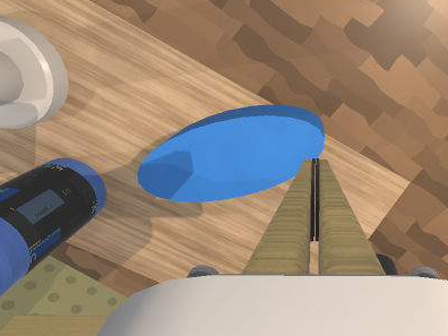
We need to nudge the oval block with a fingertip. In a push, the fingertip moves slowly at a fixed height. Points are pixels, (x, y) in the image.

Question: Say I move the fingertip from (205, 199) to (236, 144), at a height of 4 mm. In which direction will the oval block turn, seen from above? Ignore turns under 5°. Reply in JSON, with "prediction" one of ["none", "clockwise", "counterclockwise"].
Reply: {"prediction": "clockwise"}
